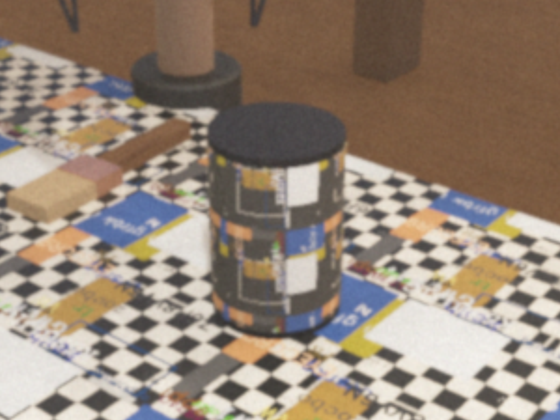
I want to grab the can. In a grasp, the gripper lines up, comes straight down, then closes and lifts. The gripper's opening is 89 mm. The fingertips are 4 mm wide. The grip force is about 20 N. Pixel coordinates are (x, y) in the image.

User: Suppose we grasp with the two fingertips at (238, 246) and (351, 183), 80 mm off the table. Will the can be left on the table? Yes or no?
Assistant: Yes
